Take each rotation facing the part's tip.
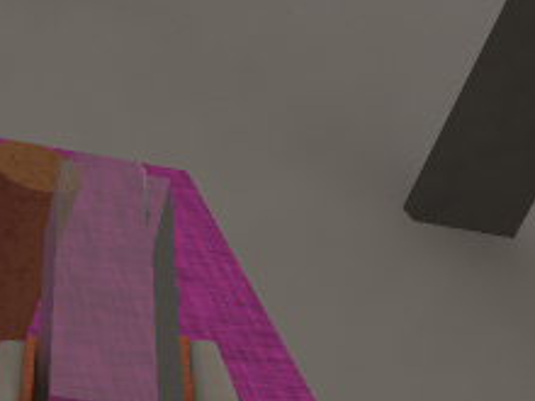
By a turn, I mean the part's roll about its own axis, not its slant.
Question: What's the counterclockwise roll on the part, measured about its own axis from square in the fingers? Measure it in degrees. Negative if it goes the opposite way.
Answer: +11
